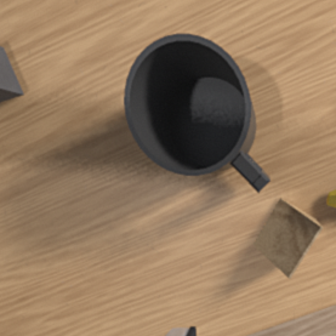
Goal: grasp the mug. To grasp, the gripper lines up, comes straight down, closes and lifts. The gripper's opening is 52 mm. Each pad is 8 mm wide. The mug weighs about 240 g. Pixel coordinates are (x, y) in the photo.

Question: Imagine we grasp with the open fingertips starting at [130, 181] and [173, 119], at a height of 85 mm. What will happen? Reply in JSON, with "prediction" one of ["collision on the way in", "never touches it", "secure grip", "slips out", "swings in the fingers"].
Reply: {"prediction": "secure grip"}
